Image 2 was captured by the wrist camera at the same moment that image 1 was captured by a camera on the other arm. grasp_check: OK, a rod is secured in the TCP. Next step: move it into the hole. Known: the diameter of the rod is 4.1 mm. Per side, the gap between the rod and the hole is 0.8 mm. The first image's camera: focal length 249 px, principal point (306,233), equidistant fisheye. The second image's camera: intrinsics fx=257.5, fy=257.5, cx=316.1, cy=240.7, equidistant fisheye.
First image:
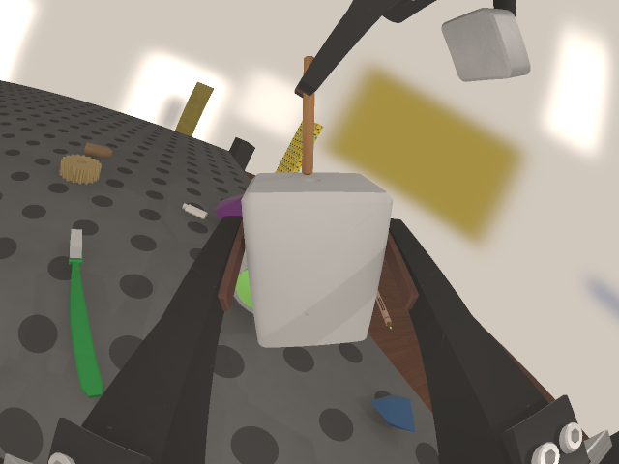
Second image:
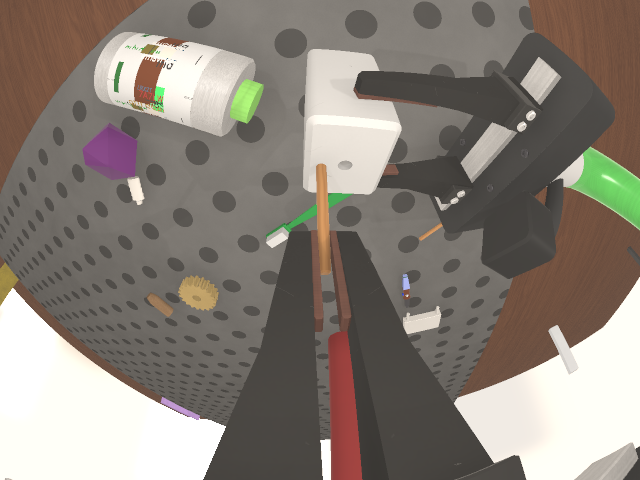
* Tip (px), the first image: (307,174)
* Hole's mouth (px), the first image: (312,179)
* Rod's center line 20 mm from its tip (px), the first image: (308,119)
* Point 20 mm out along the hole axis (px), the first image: (313,118)
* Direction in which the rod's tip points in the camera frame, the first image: [-0.02, 0.91, 0.41]
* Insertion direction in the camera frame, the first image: [-0.02, 0.91, 0.41]
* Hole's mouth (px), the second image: (345,165)
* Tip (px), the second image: (321,165)
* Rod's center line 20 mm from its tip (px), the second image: (322,209)
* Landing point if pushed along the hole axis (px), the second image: (321,165)
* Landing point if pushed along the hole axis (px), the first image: (307,174)

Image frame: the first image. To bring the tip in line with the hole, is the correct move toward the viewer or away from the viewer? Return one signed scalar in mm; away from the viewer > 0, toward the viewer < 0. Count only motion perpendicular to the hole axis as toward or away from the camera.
-9

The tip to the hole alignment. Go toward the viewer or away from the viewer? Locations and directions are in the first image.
Toward

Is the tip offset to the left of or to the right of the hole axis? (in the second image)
Left
